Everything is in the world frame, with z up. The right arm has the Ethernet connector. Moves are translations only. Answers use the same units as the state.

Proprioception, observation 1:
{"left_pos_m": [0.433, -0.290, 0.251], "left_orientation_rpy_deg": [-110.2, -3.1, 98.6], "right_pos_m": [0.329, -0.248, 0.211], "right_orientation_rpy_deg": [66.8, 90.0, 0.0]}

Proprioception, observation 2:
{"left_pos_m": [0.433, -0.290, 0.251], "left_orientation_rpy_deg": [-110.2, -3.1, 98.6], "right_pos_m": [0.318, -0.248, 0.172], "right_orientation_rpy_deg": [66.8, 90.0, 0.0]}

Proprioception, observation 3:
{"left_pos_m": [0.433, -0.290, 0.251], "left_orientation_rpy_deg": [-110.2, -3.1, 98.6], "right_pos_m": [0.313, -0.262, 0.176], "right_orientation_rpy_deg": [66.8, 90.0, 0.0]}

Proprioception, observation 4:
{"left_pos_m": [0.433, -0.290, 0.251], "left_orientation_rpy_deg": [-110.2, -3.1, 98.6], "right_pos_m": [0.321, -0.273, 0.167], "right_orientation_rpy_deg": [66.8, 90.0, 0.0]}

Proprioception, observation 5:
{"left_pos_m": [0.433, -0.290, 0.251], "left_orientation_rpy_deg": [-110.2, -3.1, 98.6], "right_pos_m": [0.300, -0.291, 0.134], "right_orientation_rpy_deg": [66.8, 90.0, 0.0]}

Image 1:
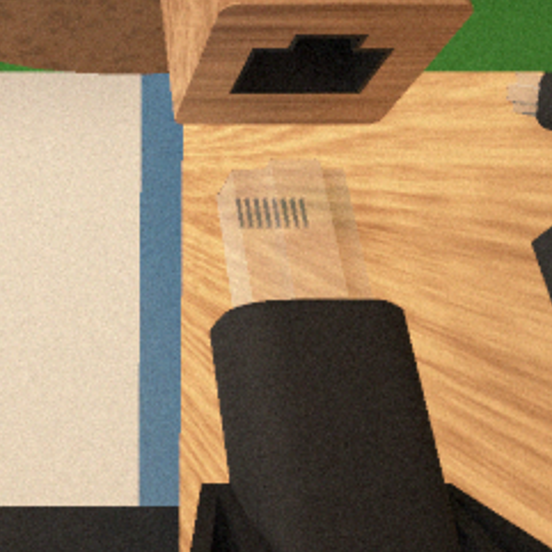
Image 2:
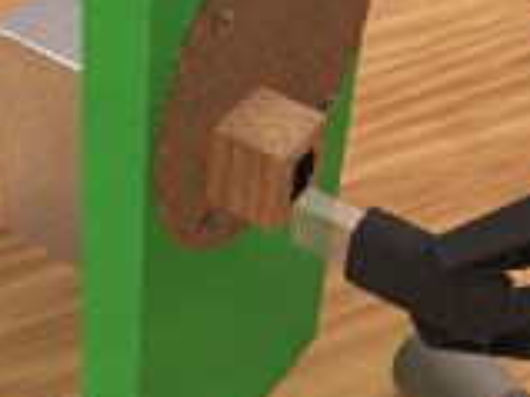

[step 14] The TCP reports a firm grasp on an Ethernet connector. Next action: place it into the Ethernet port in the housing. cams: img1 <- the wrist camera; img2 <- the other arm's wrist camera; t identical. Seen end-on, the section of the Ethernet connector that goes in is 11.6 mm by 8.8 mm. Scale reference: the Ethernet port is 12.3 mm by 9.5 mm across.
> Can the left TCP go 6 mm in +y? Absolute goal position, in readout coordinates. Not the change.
[0.433, -0.284, 0.251]
